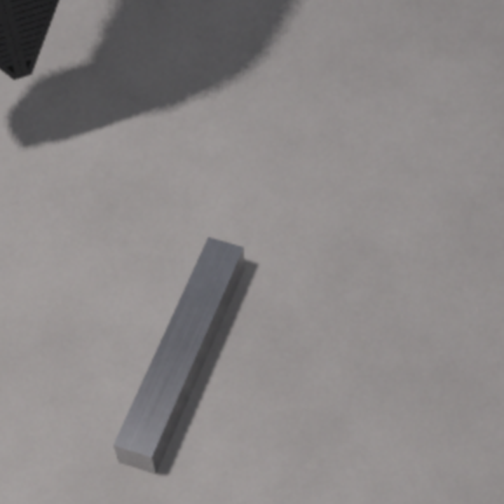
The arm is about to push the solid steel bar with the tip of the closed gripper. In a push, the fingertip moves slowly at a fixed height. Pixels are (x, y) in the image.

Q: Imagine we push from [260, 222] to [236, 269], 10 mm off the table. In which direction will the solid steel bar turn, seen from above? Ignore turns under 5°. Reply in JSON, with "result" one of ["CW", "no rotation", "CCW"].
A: {"result": "no rotation"}
